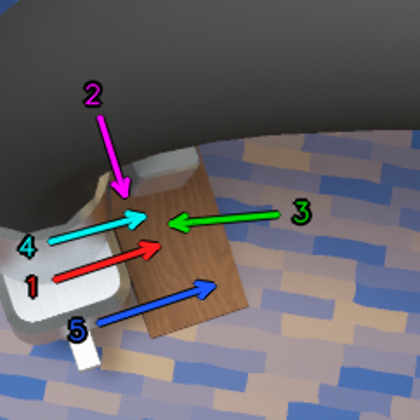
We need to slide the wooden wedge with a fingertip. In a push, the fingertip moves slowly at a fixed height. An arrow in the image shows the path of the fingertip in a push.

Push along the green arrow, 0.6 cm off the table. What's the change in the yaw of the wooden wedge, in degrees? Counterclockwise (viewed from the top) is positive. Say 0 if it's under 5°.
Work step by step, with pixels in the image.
The push goes from (277, 214) to (172, 223).
In the image, it goes mostly left.
The center of mass is at (165, 223).
The push's line passes through the center of mass.
Pushing left, through the center of mass, slides it with almost no turn.
Answer: 0
